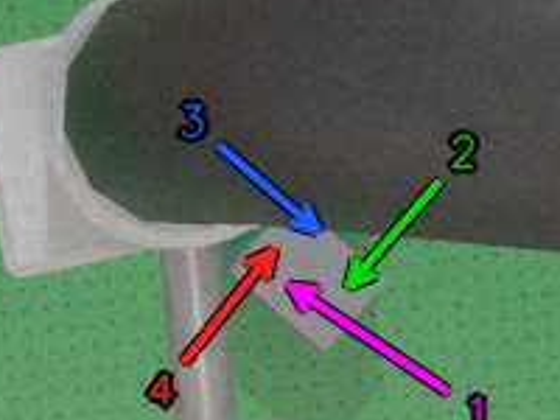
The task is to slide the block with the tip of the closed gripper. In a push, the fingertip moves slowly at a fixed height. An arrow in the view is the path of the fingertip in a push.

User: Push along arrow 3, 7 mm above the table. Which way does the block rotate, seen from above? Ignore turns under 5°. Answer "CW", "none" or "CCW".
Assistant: CW
